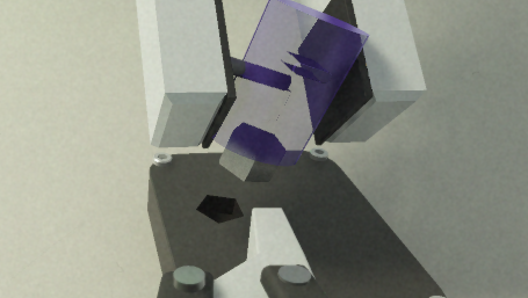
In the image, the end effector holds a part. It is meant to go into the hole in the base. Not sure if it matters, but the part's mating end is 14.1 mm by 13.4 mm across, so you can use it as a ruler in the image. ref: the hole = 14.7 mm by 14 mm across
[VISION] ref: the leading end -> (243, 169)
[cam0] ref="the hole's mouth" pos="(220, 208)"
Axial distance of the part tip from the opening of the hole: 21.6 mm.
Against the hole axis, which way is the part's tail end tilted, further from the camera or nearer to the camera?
Further
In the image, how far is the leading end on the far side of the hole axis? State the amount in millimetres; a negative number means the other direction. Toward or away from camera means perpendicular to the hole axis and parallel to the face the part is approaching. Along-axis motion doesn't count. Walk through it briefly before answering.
Leading end at (243, 169), hole at (220, 208)
Gap along the axis ≈ 21.6 mm
Pushed straight in, it lands at (230, 233)
Its miss has a component of 23.2 px nearer to the camera
Scale that way ≈ 2.03 px/mm
Offset = 23.2 / 2.03 = 11.4 mm
=> -11.4
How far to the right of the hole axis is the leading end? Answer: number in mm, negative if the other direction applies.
4.3
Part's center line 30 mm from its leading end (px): (301, 54)
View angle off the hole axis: 54°
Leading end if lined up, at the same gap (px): (231, 145)
